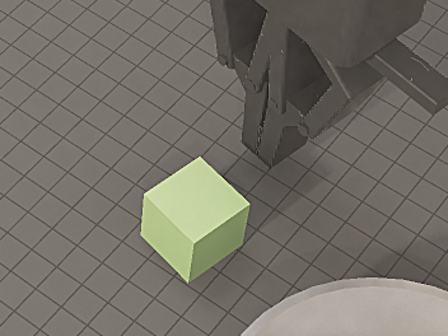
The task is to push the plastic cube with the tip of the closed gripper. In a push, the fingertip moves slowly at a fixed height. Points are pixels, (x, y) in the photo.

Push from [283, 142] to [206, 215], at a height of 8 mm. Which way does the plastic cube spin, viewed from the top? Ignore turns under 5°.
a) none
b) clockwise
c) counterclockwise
a
